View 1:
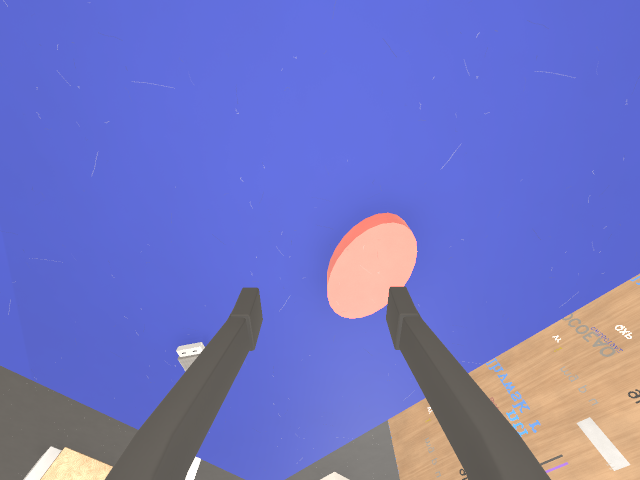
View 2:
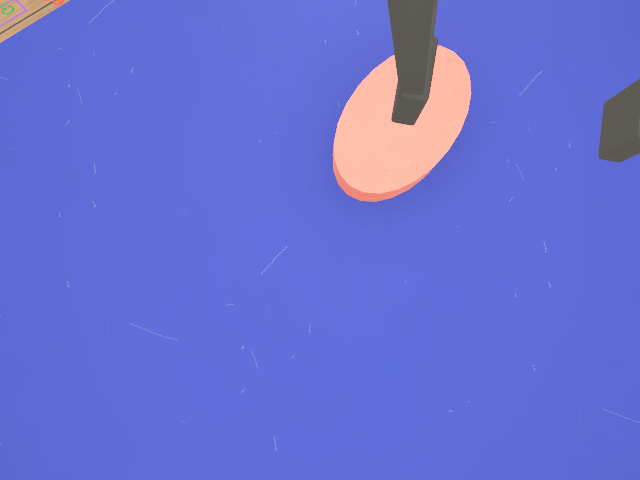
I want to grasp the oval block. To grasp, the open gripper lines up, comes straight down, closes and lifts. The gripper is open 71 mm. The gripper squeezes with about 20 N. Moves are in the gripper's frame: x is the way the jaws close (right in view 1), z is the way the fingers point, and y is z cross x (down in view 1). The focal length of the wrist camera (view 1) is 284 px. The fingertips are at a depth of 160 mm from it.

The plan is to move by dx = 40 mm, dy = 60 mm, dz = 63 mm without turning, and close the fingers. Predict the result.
A finger catches its edge, and pushes it aside.
